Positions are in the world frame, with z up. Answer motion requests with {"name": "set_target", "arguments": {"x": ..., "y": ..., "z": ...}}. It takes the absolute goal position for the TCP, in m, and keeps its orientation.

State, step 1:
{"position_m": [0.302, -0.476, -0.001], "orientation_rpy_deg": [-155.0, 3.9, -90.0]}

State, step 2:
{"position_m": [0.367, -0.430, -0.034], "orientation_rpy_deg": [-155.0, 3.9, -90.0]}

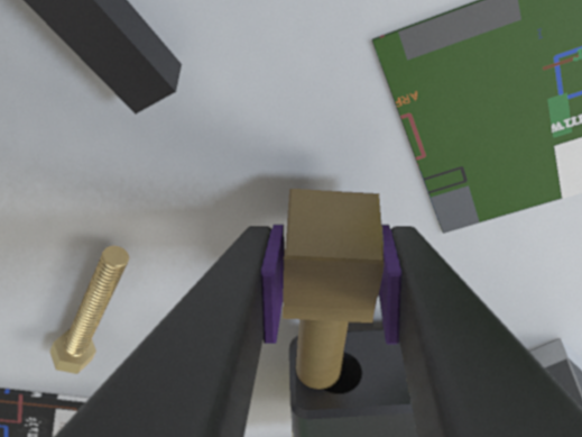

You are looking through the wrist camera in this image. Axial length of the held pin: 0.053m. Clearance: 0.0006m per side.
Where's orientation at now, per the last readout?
[-155.0, 3.9, -90.0]
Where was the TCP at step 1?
[0.302, -0.476, -0.001]
